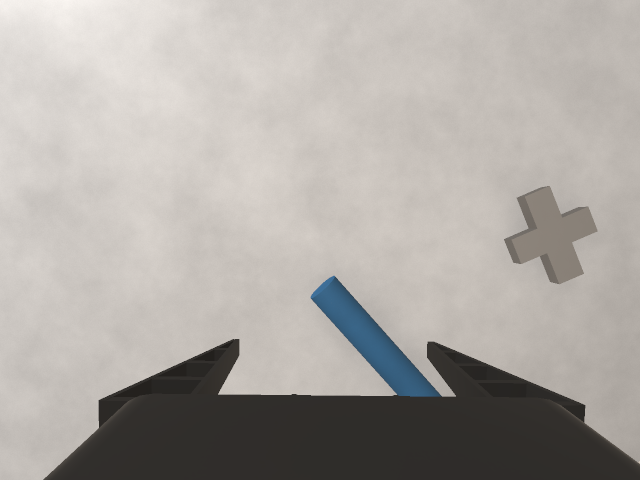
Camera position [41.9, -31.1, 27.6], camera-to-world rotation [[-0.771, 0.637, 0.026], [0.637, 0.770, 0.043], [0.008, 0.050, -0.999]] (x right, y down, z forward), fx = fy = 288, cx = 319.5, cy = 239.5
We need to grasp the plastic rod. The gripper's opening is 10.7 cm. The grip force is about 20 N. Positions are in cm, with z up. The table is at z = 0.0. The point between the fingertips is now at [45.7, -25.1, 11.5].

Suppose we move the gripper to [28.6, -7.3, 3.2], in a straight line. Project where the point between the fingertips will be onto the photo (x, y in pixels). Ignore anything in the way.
[608, 338]

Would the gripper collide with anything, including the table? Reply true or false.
false
